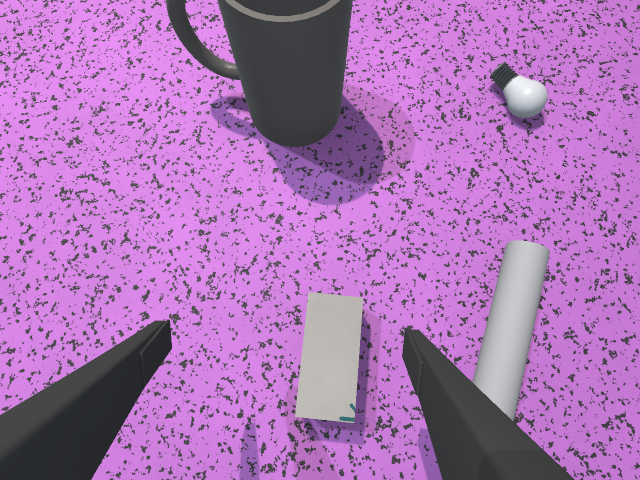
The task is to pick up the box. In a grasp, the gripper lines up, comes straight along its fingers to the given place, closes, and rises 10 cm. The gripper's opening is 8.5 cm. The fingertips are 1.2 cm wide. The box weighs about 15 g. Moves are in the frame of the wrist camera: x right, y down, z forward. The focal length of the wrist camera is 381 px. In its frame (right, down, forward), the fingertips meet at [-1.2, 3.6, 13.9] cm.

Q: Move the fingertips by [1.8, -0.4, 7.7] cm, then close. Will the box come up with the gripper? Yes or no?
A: Yes

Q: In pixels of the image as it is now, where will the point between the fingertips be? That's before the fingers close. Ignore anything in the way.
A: [331, 296]

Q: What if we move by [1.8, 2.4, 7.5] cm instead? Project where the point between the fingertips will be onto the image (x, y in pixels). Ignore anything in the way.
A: [331, 347]

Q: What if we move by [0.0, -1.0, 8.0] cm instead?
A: [299, 285]

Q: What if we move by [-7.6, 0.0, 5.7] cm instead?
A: [148, 309]

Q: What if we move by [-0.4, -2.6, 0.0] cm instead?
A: [275, 266]

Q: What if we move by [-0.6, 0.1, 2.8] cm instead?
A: [280, 324]

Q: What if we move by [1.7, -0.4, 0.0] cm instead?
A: [332, 327]

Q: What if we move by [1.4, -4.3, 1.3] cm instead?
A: [325, 221]

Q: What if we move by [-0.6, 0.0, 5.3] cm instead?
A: [283, 310]
